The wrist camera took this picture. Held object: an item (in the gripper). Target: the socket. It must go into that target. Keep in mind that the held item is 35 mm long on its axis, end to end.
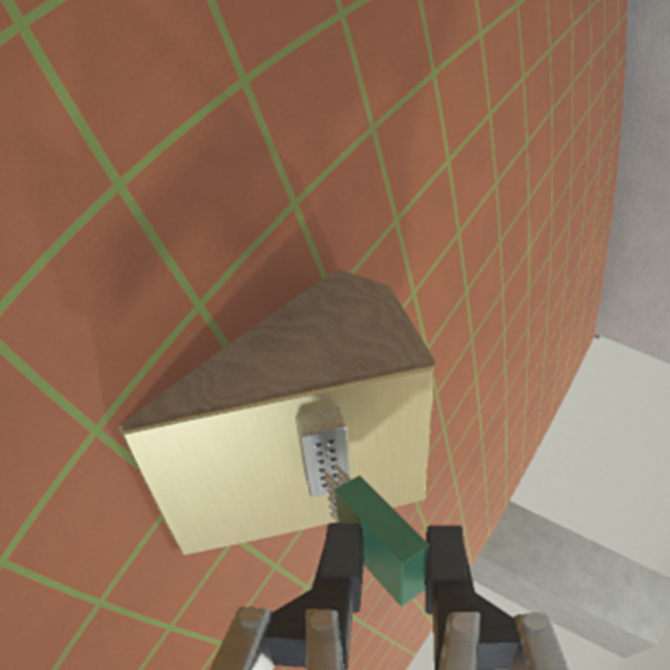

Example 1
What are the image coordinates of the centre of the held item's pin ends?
(333, 490)

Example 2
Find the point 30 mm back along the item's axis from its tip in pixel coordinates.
(402, 564)

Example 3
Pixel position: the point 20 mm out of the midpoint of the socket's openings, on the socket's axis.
(345, 521)

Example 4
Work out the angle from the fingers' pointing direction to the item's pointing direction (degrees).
40°

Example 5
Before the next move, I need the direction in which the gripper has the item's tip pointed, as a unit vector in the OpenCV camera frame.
[-0.59, -0.52, 0.62]

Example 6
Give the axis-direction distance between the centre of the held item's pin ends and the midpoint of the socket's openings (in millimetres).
7.6 mm

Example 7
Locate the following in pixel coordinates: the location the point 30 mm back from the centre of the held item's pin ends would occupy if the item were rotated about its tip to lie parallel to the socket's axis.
(363, 583)

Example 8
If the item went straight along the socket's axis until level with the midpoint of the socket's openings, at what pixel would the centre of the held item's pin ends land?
(327, 470)

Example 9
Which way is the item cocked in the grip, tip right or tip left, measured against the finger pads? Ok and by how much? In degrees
Left, 39°

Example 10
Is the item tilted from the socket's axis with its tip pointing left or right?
Left

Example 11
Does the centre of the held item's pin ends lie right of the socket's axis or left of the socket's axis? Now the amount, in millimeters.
Left, 0.4 mm

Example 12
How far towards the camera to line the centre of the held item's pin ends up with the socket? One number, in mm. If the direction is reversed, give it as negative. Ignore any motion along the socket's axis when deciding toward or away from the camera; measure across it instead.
2.2

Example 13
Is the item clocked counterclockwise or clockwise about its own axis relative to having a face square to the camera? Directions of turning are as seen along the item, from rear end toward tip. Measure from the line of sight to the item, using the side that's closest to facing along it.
Clockwise
